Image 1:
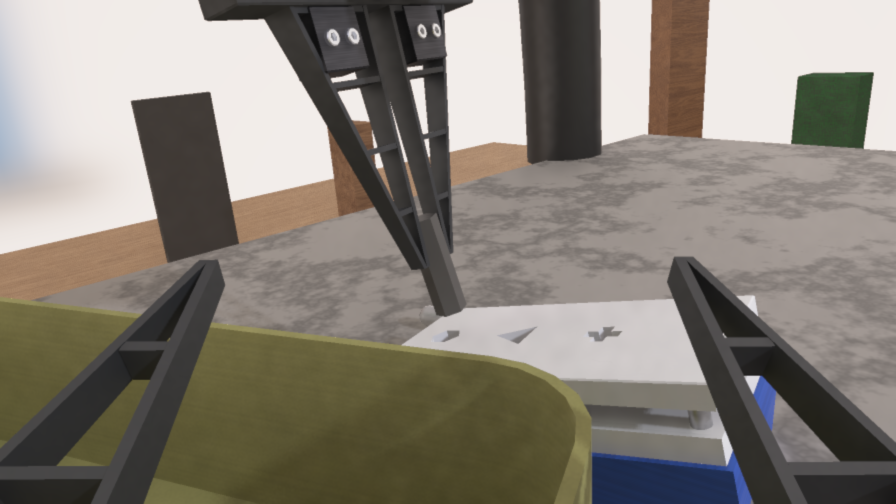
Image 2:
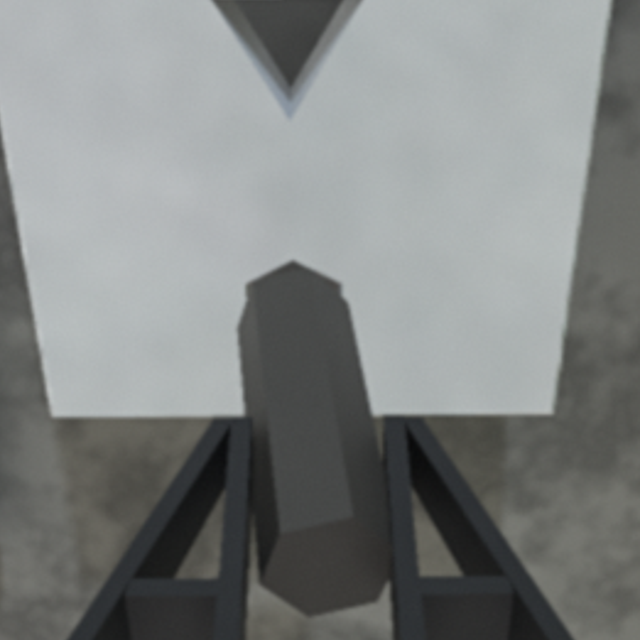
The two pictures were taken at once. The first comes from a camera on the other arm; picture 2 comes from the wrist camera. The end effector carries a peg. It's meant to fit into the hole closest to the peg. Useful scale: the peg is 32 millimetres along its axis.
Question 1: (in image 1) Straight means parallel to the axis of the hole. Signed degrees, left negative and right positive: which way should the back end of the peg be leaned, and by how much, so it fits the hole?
+4°

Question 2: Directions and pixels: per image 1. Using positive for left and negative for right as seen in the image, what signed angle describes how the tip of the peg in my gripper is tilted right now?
-4°

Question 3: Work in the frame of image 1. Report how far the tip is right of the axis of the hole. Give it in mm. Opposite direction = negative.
4.1

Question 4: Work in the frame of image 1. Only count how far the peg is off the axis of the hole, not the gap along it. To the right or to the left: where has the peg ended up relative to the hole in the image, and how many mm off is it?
To the right, 4.1 mm

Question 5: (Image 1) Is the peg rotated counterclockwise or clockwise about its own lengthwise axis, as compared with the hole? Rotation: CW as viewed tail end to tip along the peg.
Clockwise

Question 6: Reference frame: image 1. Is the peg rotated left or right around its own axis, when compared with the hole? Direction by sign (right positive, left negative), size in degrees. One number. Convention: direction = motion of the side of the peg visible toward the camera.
-18

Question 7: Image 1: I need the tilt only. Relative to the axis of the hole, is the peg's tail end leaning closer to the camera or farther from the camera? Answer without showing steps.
Closer

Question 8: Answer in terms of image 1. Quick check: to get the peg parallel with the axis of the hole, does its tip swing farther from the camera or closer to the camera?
Closer

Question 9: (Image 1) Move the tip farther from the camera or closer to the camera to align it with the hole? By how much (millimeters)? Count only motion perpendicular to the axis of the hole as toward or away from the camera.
Farther, 3.4 mm

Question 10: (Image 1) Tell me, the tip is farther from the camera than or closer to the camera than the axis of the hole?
Closer

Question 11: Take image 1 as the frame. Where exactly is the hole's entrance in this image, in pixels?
(445, 336)

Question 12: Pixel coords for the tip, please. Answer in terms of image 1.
(451, 309)

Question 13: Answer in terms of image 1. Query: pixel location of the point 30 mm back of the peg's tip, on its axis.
(422, 224)

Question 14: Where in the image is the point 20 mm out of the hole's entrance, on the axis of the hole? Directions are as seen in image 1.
(430, 279)

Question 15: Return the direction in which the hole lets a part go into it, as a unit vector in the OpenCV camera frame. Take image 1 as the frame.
[0.25, 0.95, 0.20]

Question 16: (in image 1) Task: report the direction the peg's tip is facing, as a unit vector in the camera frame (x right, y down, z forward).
[0.31, 0.91, 0.27]

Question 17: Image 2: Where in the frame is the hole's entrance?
(293, 306)

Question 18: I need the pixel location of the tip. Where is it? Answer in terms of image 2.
(292, 315)

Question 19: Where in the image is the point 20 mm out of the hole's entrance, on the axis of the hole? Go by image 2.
(291, 436)

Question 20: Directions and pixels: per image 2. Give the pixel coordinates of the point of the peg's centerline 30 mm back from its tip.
(327, 548)

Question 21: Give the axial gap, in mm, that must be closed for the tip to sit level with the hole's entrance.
9.2 mm

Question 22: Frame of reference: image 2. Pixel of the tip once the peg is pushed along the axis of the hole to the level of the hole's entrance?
(293, 260)

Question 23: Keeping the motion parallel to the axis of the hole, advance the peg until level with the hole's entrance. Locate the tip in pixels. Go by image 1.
(458, 336)
